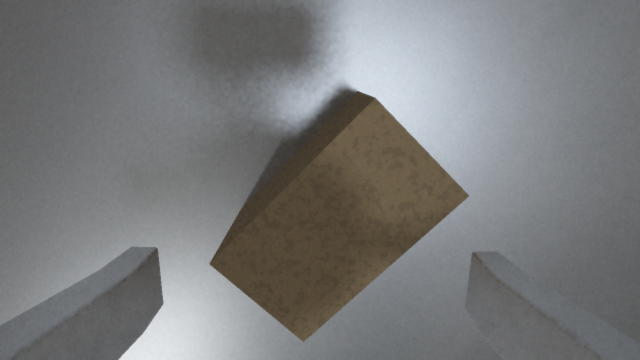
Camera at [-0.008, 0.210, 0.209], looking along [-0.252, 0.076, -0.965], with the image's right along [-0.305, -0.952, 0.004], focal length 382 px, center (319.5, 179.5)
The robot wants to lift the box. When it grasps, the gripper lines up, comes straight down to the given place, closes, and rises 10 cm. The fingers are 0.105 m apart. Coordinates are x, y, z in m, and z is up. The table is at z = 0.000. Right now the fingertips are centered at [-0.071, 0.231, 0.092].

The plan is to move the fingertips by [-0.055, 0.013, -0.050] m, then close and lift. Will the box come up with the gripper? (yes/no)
no

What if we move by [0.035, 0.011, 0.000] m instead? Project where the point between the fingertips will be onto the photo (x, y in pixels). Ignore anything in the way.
[250, 196]

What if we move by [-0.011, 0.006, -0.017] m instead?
[310, 285]

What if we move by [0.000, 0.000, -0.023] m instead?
[315, 249]

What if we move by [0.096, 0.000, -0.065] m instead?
[249, 18]

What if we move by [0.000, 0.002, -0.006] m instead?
[309, 272]

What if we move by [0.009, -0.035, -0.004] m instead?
[405, 223]

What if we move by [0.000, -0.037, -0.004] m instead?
[418, 242]
